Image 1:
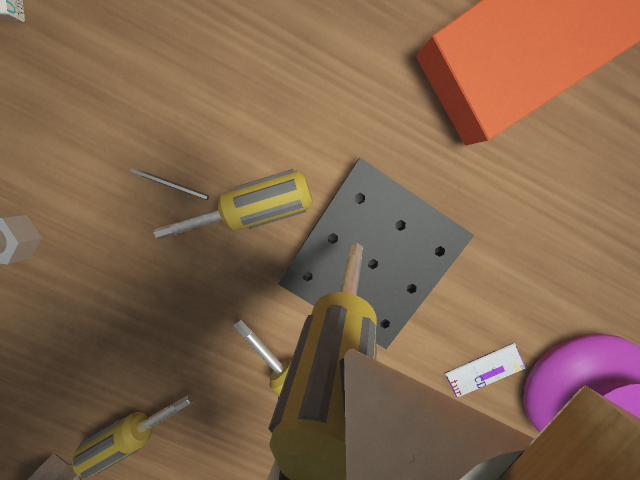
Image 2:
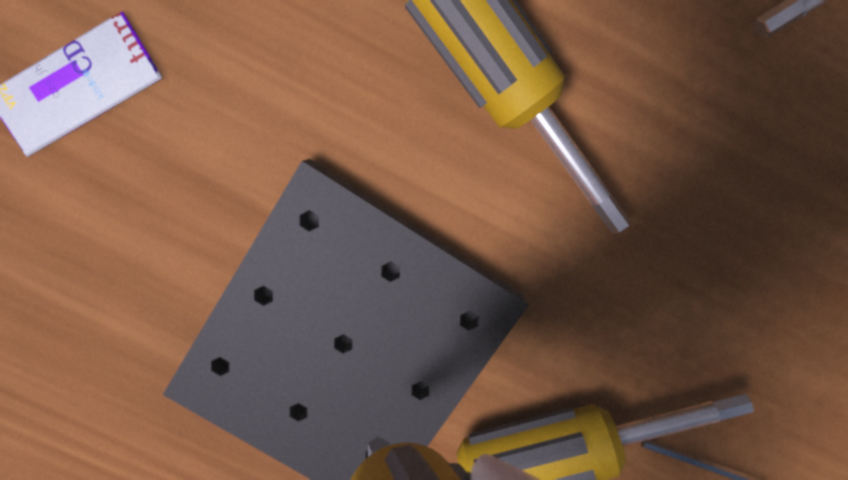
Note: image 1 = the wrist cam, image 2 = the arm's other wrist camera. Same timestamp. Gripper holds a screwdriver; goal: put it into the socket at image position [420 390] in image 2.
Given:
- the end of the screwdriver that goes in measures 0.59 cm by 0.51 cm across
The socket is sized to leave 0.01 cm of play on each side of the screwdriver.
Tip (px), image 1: (357, 248)
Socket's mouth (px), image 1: (332, 238)
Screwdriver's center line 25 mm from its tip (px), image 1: (350, 283)
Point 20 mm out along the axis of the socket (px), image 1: (334, 247)
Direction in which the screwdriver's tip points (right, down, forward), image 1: [0.21, -0.50, 0.84]
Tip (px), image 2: (378, 448)
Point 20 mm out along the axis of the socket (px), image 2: (418, 426)
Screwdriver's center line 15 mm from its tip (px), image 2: (385, 464)
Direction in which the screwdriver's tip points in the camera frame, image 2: [-0.18, 0.12, 0.98]
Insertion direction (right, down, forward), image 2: [0.02, -0.20, 0.98]
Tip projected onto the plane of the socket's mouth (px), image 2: (387, 394)
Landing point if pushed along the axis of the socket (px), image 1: (351, 236)
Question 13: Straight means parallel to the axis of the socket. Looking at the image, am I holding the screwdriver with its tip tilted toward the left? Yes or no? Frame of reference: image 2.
Yes
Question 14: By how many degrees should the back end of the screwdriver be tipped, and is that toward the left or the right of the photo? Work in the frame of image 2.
9.5°, toward the left.
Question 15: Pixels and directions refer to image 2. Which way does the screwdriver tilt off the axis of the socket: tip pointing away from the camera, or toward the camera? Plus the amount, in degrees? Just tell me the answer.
20.1° away
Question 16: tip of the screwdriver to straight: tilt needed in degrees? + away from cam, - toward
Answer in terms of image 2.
-20.1°
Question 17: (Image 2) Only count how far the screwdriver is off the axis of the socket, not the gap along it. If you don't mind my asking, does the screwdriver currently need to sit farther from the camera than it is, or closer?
closer
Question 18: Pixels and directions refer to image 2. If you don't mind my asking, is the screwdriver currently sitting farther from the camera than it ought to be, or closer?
farther
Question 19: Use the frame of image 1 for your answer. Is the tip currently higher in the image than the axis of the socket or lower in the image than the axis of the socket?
Higher
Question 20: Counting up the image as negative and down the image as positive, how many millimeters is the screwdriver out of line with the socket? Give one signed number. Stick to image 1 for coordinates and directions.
-1.4 mm
